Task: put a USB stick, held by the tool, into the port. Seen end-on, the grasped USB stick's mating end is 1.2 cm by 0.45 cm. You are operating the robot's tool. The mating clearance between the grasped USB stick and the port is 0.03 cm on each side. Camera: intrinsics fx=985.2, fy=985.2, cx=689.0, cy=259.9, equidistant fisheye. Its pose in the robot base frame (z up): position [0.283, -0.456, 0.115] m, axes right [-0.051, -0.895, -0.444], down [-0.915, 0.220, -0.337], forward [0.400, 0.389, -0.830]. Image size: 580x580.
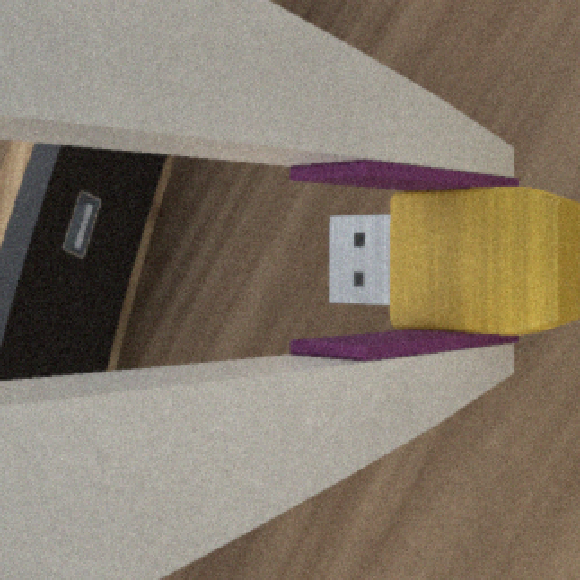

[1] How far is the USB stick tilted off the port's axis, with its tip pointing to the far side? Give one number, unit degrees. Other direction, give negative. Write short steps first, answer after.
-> If it were straight, the USB stick would be seen about 42° from end-on
It's seen about 48° from end-on
Its back end leans 48 - 42 = 6° to the far side, so its tip points to the near side
=> -6
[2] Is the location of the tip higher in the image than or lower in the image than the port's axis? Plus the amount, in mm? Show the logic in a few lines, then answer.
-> Tip at (339,259), port at (81,224)
Gap along the axis ≈ 88.8 mm
Pushed straight in, it lands at (62,270)
Its miss has a component of 44.6 px toward the bottom of the picture
Scale that way ≈ 4.88 px/mm
Offset = 44.6 / 4.88 = 9.1 mm
=> lower, 9.1 mm
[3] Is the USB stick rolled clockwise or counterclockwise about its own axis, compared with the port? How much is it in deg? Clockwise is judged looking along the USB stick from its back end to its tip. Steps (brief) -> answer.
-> Across its tip, its midline runs from (339,302) to (339,216)
Matched to the port, that would run from (329,300) to (348,219)
So it's rolled about 20° counterclockwise
=> counterclockwise, 20°
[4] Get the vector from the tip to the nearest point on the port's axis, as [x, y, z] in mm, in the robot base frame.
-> [10.4, -2.2, -1.3]
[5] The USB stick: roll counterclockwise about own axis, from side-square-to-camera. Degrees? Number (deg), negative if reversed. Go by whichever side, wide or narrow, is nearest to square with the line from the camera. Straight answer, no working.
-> 0
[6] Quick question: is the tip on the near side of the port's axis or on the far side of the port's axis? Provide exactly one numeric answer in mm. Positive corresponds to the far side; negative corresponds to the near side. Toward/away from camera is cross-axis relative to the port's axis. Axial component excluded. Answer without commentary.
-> -5.6
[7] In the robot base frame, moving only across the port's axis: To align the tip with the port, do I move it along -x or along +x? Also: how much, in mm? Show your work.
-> Move toward the bottom of the picture ≈ -9.1 mm, along [-0.89, 0.19, -0.41]
Move to the far side ≈ 5.6 mm, along [0.40, -0.09, -0.91]
x: -9.1 × -0.89 + 5.6 × 0.4 = 10.3 mm
=> +x, 10.3 mm
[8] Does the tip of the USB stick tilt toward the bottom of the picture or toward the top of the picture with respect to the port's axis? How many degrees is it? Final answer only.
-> up, 2°
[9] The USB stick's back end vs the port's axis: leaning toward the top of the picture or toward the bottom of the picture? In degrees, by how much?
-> down, 2°
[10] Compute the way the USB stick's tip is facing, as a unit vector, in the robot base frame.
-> [0.20, 0.97, 0.10]
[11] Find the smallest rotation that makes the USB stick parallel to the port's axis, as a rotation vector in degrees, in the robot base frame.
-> [-6, 1, 0]
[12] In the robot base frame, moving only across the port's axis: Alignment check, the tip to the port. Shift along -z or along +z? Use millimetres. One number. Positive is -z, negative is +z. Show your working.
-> Move toward the bottom of the picture ≈ -9.1 mm, along [-0.89, 0.19, -0.41]
Move to the far side ≈ 5.6 mm, along [0.40, -0.09, -0.91]
z: -9.1 × -0.41 + 5.6 × -0.91 = -1.4 mm
=> +1.4
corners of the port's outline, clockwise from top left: (81,191), (100,200), (83,256), (63,248)
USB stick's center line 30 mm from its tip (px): (519,260)
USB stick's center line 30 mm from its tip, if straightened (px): (505,253)
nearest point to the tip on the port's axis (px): (363,193)
